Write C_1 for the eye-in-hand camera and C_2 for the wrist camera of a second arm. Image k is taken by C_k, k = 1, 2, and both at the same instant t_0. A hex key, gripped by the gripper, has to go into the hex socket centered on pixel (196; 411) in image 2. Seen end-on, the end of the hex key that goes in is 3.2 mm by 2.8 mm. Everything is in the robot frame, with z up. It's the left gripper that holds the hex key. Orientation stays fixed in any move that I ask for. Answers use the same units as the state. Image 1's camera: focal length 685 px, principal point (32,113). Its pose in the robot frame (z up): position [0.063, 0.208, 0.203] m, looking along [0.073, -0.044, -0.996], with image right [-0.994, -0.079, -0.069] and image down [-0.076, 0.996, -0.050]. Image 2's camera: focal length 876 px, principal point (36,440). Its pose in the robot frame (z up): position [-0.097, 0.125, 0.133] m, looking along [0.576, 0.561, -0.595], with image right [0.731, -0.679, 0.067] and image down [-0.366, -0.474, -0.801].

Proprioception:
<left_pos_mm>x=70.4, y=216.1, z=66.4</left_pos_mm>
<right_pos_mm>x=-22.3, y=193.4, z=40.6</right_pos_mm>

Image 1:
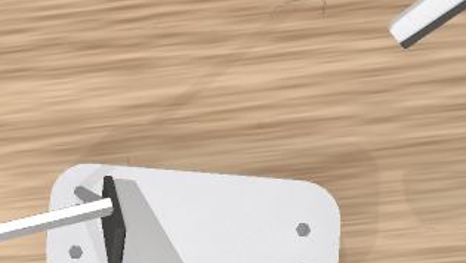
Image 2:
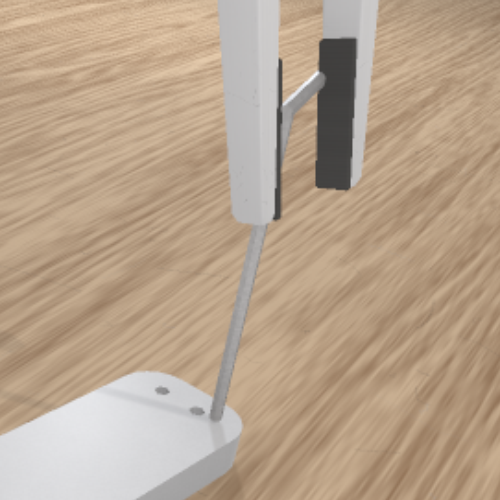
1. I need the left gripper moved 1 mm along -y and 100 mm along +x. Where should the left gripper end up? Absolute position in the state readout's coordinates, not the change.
x=170.4, y=215.1, z=66.4
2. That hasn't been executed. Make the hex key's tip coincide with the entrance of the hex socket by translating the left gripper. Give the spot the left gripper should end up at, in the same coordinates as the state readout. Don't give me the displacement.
x=70.1, y=221.5, z=65.8
